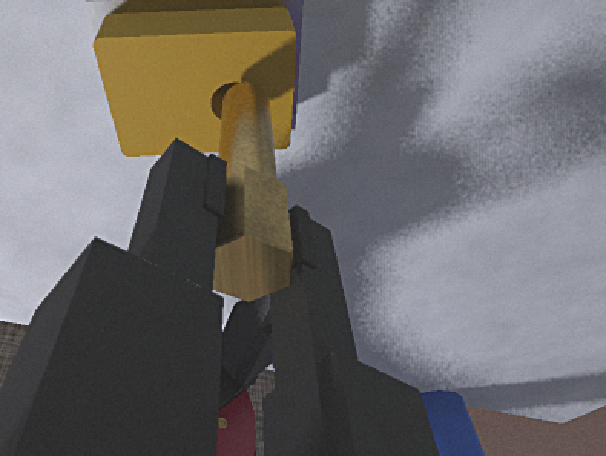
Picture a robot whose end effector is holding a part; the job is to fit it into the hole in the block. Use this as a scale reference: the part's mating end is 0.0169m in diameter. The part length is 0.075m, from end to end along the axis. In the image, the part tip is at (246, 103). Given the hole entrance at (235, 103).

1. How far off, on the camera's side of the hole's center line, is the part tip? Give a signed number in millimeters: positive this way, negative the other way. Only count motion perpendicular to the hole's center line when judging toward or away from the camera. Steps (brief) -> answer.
Tip at (246, 103), hole at (235, 103)
Gap along the axis ≈ 7.2 mm
Pushed straight in, it lands at (245, 92)
Its miss has a component of 10.1 px toward the camera
Scale that way ≈ 2.26 px/mm
Offset = 10.1 / 2.26 = 4.5 mm
Answer: 4.5
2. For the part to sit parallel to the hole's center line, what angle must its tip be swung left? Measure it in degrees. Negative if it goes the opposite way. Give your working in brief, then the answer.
Tip at (246, 103)
50 mm back along its center line: (246, 195)
If it were straight, that would be at (254, 207)
The difference has a component of 7.6 px left
At about 3.71 px/mm, that's 7.6 / 3.71 = 2.0 mm
Its rear end leans asin(2.0 / 50) = 2° that way, so its tip points right
Answer: 2
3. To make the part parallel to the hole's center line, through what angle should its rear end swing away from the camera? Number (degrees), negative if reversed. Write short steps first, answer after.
If it were straight, the part would be seen about 34° from end-on
It's seen about 29° from end-on
Its rear end leans 34 - 29 = 5° toward the camera, so its tip points away from the camera
Answer: 5
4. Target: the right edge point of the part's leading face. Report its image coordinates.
(270, 102)
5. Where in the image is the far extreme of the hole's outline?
(236, 123)
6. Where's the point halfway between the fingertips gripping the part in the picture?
(245, 200)
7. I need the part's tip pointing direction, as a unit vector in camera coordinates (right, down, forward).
[0.00, -0.59, 0.81]
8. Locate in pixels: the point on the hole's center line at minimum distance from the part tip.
(235, 114)
